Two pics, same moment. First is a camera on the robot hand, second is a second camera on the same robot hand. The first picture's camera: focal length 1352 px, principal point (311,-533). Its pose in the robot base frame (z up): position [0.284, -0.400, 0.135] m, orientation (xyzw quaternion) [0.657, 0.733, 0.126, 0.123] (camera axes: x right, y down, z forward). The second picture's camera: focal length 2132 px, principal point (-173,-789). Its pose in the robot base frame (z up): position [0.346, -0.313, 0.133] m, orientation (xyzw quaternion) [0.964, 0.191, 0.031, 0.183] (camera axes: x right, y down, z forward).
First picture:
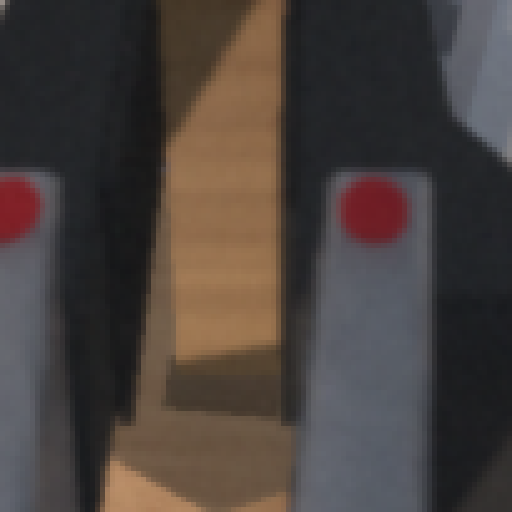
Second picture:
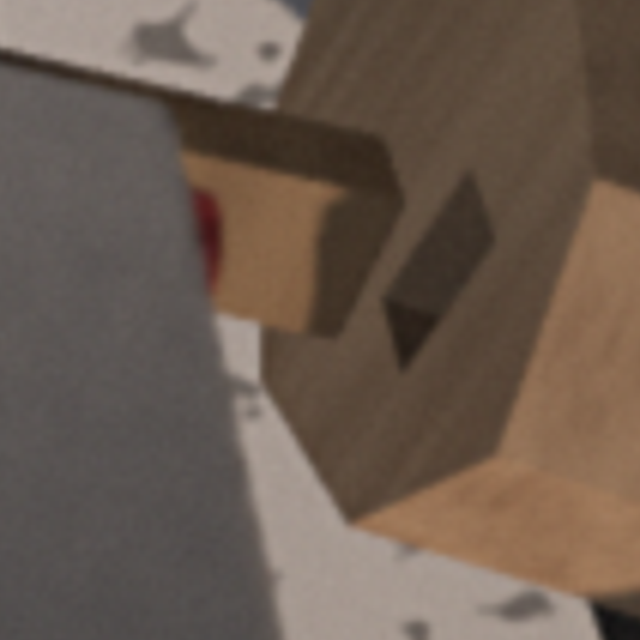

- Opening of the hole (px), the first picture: (222,386)
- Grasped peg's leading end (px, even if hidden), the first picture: (234,353)
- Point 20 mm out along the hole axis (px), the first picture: (240,238)
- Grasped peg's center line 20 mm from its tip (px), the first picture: (229,200)
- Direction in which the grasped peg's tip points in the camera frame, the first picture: [0.00, 0.94, 0.35]
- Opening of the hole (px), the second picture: (436,270)
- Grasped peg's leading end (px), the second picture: (365,239)
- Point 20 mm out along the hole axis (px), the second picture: (126,167)
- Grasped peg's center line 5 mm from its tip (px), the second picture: (283,220)
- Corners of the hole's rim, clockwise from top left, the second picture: (470,165), (496,240), (402,375), (380,297)
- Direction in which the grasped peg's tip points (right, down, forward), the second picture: [0.96, 0.26, 0.10]
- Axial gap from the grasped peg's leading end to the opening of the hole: 5.1 mm
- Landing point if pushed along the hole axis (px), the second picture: (444,265)
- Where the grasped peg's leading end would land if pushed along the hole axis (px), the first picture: (229,389)

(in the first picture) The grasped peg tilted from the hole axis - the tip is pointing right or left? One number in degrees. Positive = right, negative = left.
6

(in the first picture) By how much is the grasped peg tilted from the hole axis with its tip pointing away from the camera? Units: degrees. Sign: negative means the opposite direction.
1

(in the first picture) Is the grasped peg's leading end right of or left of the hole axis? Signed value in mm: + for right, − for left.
0.8

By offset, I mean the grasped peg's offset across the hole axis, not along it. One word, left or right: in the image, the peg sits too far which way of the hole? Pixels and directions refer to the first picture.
right

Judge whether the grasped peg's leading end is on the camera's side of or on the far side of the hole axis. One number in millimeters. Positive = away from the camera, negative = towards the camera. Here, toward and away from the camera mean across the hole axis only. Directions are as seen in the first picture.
-0.3

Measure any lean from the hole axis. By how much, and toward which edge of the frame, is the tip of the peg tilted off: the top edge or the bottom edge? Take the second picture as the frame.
5° toward the top edge

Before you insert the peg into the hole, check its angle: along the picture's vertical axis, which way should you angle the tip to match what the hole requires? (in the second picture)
Down
